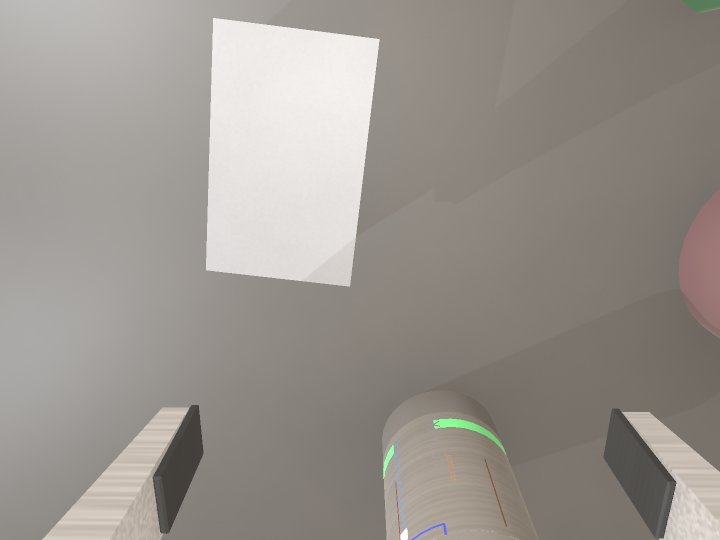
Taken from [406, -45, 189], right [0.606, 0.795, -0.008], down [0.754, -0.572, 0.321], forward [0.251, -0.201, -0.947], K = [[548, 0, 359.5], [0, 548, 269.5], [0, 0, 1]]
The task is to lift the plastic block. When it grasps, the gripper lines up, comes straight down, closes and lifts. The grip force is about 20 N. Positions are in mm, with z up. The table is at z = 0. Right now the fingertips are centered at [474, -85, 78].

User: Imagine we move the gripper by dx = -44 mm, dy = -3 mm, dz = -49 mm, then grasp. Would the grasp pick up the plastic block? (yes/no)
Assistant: yes

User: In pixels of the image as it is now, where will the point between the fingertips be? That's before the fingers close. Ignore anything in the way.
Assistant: [299, 240]

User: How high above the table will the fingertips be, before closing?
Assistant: 29 mm

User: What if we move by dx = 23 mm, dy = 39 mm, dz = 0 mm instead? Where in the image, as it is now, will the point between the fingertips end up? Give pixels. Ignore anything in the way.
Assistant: [597, 410]

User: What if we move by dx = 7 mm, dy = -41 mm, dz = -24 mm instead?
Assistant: [299, 468]
